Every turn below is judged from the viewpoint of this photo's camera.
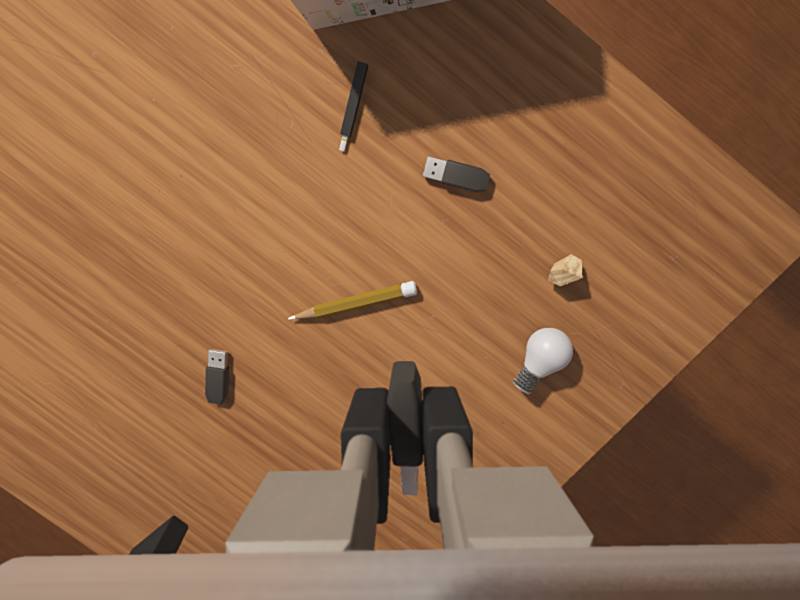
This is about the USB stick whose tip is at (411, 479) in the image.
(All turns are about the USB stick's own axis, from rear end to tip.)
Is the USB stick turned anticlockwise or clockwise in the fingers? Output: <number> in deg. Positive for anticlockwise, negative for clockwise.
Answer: -5
